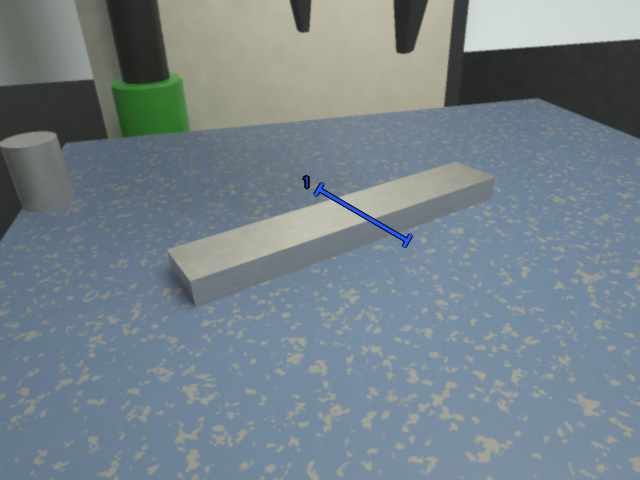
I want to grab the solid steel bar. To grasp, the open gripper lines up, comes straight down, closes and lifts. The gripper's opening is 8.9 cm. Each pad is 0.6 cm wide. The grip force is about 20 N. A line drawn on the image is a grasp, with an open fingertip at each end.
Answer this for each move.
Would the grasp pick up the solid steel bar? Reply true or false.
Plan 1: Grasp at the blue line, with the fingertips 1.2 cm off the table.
true
